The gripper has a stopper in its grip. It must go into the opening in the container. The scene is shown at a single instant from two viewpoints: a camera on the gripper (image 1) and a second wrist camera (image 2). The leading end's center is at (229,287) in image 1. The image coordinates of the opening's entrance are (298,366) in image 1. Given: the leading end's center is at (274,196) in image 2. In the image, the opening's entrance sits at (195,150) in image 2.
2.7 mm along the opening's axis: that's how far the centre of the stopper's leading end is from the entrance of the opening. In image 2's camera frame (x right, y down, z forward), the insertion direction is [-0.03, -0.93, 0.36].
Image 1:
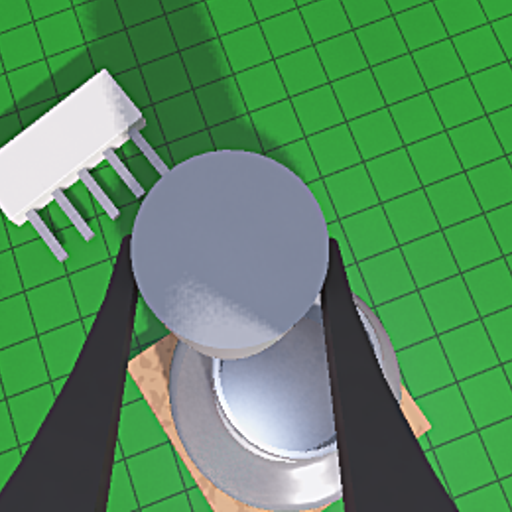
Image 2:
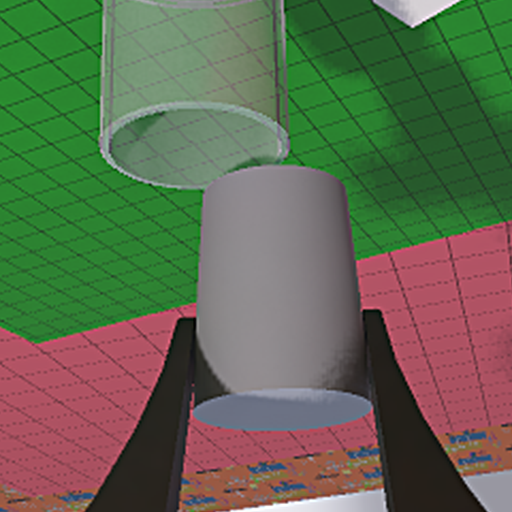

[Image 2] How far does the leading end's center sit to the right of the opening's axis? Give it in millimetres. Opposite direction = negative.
12
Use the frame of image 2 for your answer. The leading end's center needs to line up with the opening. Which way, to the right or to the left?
left
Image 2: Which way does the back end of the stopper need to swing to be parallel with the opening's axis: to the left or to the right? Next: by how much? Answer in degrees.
0.0°
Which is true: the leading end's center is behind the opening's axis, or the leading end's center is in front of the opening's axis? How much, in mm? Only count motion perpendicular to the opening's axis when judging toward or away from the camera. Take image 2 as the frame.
behind, 12 mm
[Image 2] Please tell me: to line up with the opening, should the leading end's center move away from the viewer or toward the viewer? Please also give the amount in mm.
toward, 12 mm
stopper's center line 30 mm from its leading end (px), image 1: (230,253)
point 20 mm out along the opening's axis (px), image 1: (306,354)
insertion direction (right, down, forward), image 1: [-0.01, 0.38, 0.93]
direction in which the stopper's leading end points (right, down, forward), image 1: [-0.01, 0.38, 0.93]
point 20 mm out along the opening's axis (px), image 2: (196,273)
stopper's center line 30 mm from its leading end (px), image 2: (281,377)
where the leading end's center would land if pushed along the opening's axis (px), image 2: (274,181)
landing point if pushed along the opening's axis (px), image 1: (229,289)
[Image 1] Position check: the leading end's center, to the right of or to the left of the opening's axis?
left
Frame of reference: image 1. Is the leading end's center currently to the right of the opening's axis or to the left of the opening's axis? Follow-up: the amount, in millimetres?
left, 11 mm
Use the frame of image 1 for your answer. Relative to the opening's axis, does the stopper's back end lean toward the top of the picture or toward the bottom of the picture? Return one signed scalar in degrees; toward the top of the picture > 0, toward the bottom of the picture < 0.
0.0
